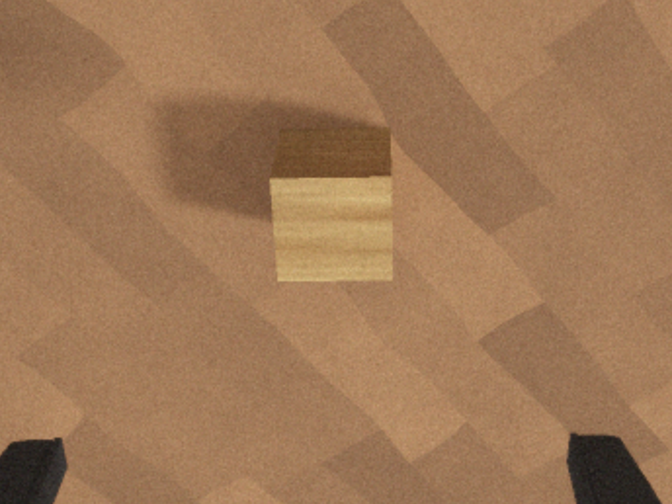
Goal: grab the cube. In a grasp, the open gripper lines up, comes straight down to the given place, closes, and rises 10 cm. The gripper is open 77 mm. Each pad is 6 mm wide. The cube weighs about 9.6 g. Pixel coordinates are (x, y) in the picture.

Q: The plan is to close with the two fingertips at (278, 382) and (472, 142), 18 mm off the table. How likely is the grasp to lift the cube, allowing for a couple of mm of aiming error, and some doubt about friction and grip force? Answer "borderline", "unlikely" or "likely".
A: unlikely
